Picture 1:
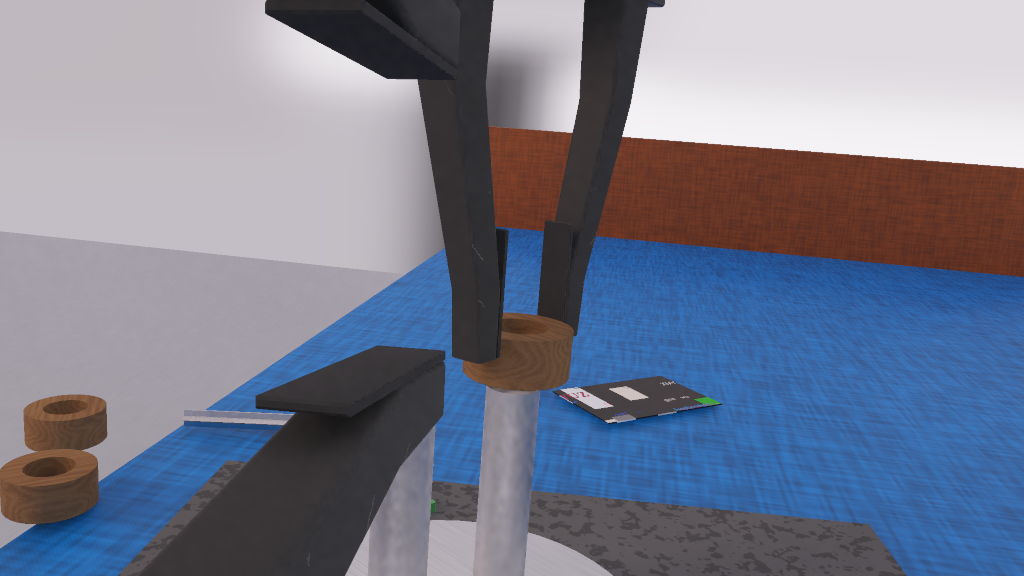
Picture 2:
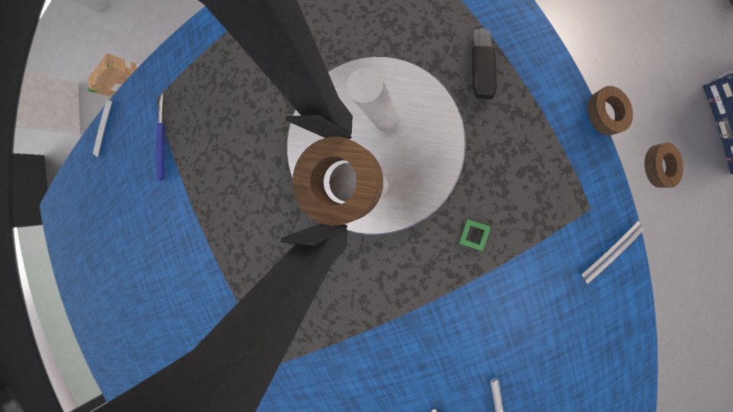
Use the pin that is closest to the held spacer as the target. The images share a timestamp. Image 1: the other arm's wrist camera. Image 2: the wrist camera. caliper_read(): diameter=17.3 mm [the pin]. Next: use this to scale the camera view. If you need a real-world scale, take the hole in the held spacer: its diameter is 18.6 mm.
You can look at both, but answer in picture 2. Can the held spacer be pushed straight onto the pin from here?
Yes. It's lined up and straight, so guide it straight on.
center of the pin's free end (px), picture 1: [513, 385]
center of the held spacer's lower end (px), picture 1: [515, 373]
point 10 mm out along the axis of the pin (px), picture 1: [515, 355]
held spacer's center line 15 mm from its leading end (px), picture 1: [519, 327]
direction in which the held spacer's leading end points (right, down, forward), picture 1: [-0.08, 0.97, 0.21]
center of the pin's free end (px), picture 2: [347, 182]
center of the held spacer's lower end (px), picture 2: [344, 182]
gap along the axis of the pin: 4.2 mm
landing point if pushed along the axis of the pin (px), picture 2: [346, 182]
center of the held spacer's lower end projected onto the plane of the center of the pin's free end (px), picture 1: [514, 385]
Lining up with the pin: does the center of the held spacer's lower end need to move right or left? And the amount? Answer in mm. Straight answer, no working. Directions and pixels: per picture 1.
left, 0.4 mm
